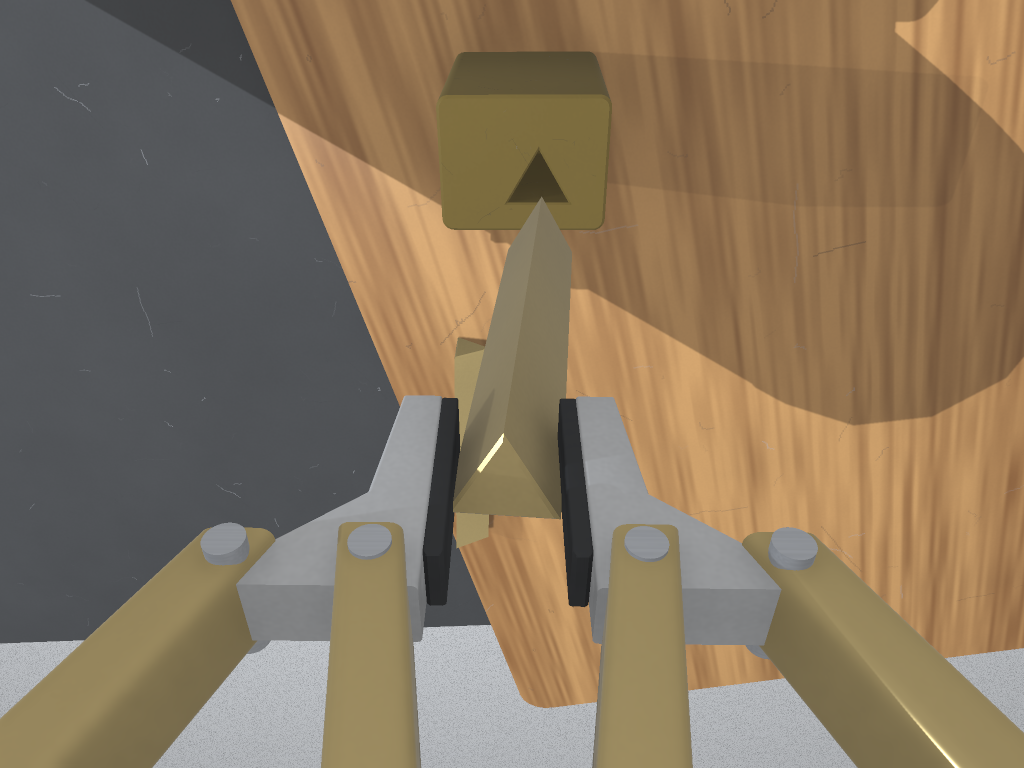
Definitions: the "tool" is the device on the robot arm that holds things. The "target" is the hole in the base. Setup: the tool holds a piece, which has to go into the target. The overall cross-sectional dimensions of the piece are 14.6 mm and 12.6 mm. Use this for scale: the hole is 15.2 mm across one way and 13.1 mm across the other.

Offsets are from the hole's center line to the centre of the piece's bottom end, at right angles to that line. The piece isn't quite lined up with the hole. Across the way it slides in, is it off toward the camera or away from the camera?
away
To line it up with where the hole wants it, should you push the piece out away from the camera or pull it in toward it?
Pull in
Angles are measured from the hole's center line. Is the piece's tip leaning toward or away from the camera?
It's leaning away from the camera.
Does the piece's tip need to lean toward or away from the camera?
It needs to lean toward the camera.
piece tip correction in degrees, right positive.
-3
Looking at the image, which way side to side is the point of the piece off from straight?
Right
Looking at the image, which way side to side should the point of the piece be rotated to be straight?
Left
